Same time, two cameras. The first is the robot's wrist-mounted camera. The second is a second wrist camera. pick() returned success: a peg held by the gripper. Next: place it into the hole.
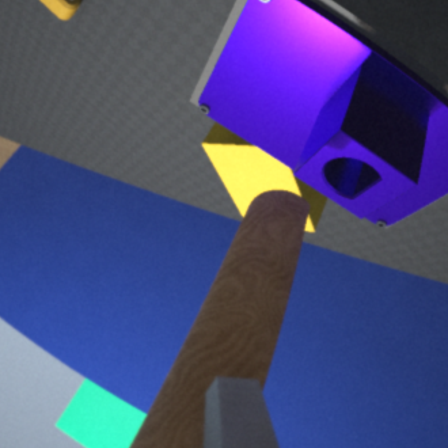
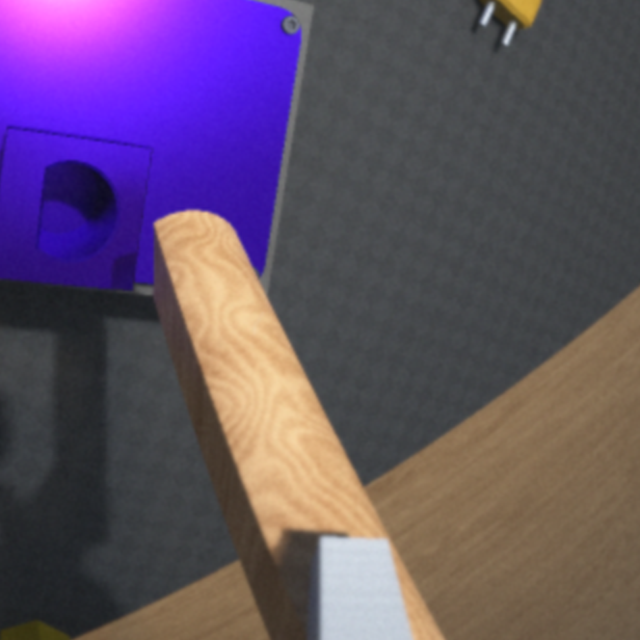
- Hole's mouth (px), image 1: [352, 180]
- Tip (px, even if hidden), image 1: [281, 217]
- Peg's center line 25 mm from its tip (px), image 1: [265, 266]
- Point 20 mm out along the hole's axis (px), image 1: [337, 222]
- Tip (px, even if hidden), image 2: [184, 254]
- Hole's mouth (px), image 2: [70, 212]
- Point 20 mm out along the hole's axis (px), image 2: [79, 225]
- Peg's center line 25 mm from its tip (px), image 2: [215, 341]
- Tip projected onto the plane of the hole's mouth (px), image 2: [150, 228]
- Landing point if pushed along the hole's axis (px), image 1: [311, 149]

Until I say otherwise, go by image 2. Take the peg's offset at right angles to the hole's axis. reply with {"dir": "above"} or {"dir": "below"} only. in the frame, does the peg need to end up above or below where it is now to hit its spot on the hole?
{"dir": "above"}

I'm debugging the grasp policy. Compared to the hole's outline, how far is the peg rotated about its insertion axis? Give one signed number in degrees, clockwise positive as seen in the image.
-13°

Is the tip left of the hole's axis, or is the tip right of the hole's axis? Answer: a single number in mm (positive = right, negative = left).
20

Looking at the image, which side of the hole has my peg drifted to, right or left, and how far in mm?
Right, 20 mm

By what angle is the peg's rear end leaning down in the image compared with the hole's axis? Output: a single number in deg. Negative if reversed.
26

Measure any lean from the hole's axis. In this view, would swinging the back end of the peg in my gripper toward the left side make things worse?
Yes

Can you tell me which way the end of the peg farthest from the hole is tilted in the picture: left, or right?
Left

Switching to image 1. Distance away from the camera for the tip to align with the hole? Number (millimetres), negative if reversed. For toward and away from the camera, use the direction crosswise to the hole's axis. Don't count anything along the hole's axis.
9

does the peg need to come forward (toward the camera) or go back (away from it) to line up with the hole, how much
back, 9 mm
